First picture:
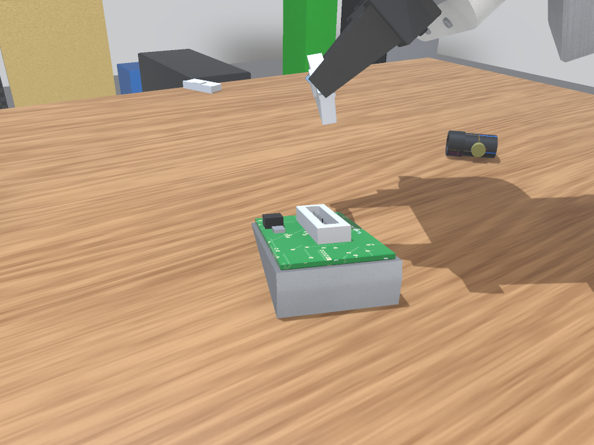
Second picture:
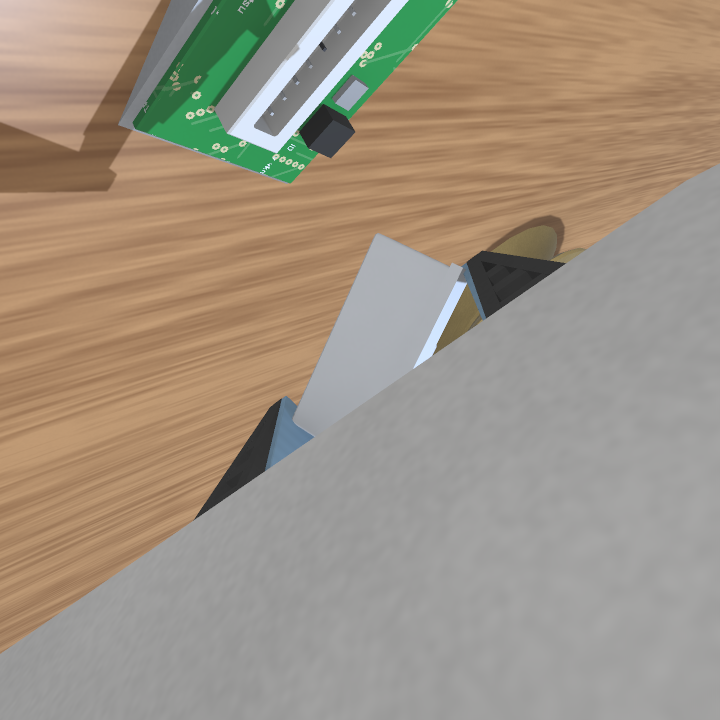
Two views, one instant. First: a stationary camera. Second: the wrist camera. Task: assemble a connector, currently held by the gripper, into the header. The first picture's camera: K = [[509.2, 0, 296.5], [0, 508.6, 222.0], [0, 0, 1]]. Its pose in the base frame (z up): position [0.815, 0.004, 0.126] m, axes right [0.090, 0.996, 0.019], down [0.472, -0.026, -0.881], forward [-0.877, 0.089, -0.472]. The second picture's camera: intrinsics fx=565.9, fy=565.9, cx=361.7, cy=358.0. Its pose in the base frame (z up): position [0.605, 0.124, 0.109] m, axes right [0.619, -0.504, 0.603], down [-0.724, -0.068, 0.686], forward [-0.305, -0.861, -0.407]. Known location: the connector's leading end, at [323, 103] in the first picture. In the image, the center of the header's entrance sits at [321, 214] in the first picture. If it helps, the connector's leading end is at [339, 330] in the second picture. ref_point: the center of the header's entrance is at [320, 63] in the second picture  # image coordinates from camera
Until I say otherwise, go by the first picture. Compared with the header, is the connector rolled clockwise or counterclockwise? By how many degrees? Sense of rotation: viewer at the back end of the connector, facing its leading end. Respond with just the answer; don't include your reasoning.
Clockwise, 7°

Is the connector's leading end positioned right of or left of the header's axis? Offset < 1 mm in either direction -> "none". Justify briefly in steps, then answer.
Leading end at [323, 103], header at [321, 214]
Gap along the axis ≈ 49.7 mm
Pushed straight in, it lands at [325, 204]
Its miss has a component of 4.3 px right
Scale that way ≈ 2.07 px/mm
Offset = 4.3 / 2.07 = 2.1 mm
=> Right

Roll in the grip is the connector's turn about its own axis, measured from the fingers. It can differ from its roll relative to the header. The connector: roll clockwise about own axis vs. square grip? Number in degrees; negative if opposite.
-2

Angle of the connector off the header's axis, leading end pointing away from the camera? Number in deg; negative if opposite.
31

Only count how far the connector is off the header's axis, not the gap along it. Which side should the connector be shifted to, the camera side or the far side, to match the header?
The camera side, 21.5 mm.

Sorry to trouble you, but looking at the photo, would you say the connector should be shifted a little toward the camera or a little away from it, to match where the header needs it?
toward

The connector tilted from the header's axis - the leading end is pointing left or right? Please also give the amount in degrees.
Right, 4°

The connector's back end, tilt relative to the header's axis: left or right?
Left
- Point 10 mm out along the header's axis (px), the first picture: [320, 193]
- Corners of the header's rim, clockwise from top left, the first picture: [305, 206], [318, 205], [339, 223], [324, 224]
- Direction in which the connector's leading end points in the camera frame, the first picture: [0.13, 0.70, 0.70]
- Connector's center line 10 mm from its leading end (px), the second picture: [386, 357]
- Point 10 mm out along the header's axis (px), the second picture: [343, 99]
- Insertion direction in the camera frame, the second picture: [-0.45, -0.84, 0.30]
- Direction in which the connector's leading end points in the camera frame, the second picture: [-0.82, -0.47, 0.32]
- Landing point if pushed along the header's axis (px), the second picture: [232, 127]

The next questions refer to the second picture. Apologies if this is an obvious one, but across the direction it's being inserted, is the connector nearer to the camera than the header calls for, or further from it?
further

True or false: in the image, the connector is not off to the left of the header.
False

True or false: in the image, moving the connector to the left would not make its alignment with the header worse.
False
